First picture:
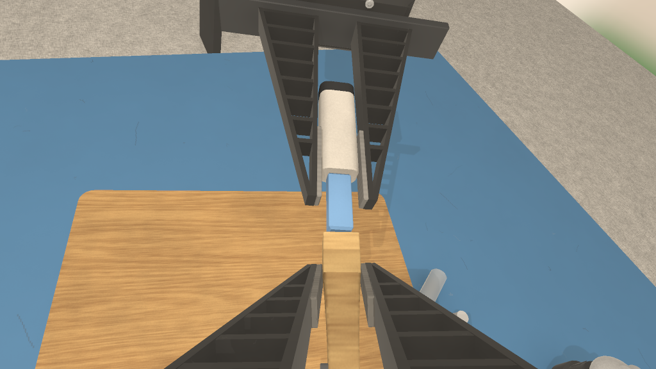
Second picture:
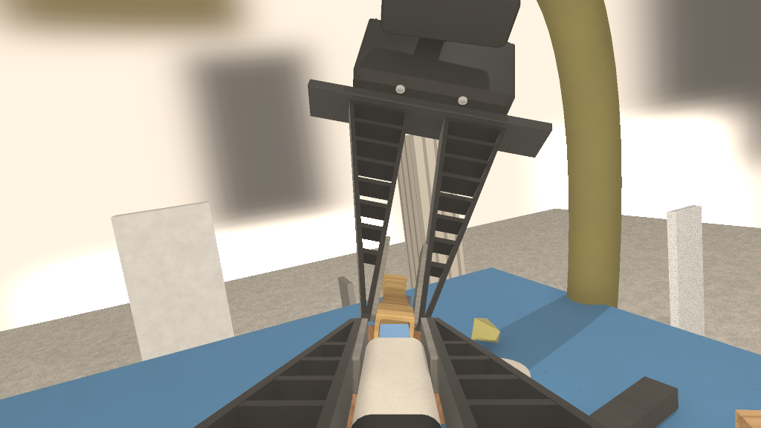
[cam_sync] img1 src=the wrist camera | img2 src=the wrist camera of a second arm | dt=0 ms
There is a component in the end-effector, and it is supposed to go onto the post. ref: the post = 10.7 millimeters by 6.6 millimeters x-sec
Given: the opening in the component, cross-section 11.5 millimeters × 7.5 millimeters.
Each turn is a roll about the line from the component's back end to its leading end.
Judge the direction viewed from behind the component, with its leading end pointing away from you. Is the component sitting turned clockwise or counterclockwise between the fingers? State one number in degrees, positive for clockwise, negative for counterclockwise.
5
